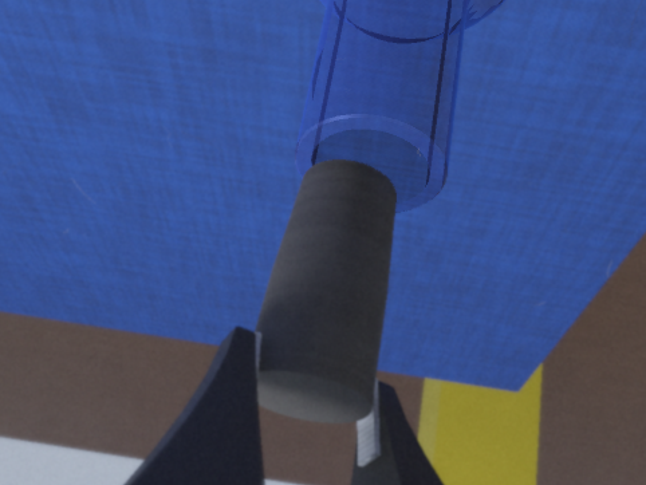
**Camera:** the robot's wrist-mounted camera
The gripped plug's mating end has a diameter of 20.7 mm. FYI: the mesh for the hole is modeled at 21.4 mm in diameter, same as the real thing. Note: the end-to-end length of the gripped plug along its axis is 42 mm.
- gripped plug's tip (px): (349, 191)
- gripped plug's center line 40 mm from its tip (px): (307, 389)
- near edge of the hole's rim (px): (377, 130)
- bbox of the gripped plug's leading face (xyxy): [302, 159, 396, 220]
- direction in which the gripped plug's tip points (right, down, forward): [0.18, -0.90, 0.39]
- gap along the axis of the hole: 1.4 mm
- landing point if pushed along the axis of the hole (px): (350, 185)
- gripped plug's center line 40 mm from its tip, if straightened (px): (313, 392)
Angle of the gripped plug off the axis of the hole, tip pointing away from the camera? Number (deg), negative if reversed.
1.0
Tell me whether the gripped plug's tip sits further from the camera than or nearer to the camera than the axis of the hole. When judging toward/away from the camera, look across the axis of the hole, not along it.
further
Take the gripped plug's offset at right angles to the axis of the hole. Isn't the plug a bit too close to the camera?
No
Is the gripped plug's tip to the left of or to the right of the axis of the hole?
left
